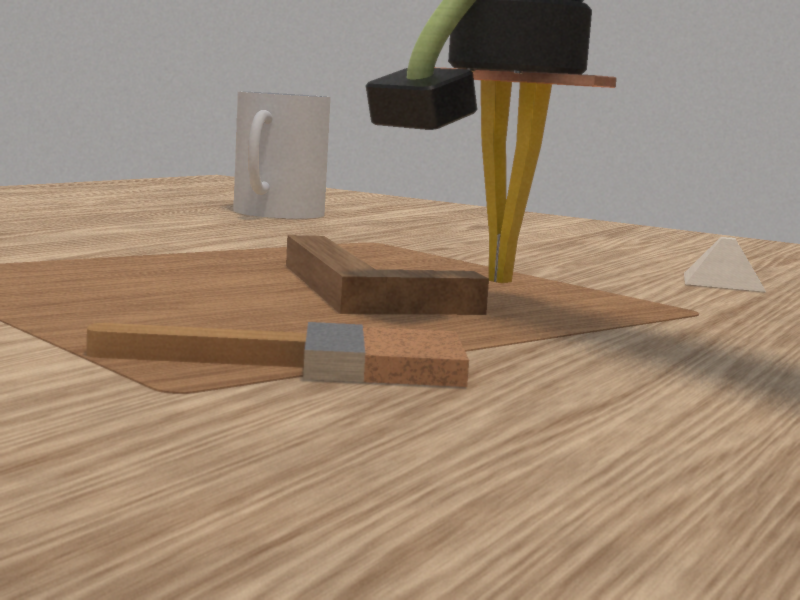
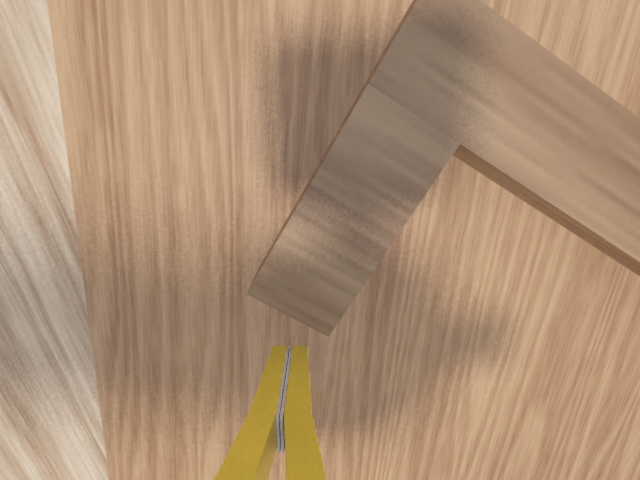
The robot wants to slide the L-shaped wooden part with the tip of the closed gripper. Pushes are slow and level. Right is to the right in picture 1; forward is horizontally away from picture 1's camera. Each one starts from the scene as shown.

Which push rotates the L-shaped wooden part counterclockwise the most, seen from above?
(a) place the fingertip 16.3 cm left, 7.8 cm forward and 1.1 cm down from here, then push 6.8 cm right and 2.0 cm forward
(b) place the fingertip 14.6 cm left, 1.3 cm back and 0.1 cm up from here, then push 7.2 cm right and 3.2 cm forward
(b)

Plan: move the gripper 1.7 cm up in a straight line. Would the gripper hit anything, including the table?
No

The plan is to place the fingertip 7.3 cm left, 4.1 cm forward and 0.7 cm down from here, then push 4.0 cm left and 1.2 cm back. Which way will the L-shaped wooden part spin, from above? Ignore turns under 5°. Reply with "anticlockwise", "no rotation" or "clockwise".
anticlockwise
